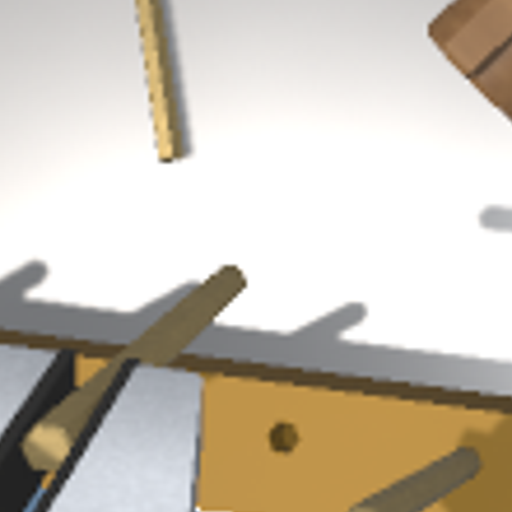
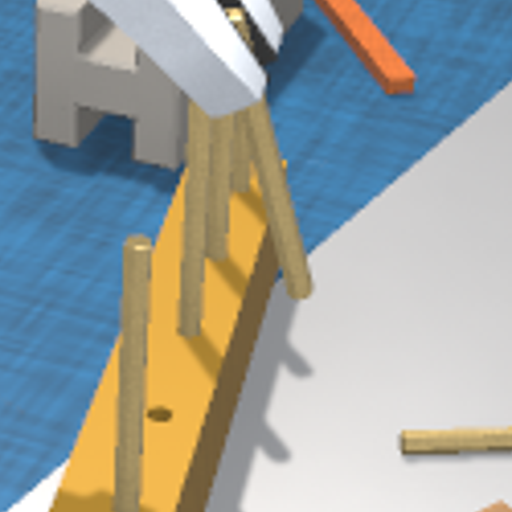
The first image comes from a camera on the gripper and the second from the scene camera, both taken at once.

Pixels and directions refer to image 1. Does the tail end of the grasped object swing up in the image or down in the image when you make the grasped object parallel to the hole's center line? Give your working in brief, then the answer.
Tip at (231,280)
50 mm back along its center line: (83,416)
If it were straight, that would be at (13,274)
The difference has a component of 149.9 px down in the image
At about 10.88 px/mm, that's 149.9 / 10.88 = 13.8 mm
Its tail end leans asin(13.8 / 50) = 16° that way, so its tip points up in the image
Answer: up
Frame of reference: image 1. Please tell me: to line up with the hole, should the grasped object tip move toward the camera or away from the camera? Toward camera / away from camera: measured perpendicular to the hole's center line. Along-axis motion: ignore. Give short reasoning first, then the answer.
Image 1: tip at (231,280), hole at (283,437)
Image 2: tip at (301,292), hole at (159,414)
Let g be the gap along the axis, d the offset away from image 1's camera, and s the offset downward in image 1
s ≈ -22.9 mm
In image 1 it looks 1.4 mm out along the axis: 0.36 g + 0.92 d + 0.14 s = 1.4
In image 2 it looks 21.8 mm out along the axis: 0.82 g + 0.57 d - 0.05 s = 21.8
Solving: g = 29.8 mm, d = -6.7 mm
Answer: away
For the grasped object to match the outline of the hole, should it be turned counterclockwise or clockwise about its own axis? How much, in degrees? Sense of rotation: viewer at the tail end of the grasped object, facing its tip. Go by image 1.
Hard to tell from this view: somewhere between 11 deg clockwise and 25 deg counterclockwise. A closer look or another angle would help.
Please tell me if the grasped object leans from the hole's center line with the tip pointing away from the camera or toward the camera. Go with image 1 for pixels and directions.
away
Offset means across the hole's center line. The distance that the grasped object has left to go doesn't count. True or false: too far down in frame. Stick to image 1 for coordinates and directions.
False
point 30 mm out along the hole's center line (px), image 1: (199,463)
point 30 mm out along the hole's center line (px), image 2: (166,270)
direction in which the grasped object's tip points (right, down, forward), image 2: [0.22, 0.83, 0.51]
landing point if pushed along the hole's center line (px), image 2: (290,434)
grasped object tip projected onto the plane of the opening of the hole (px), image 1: (307,282)
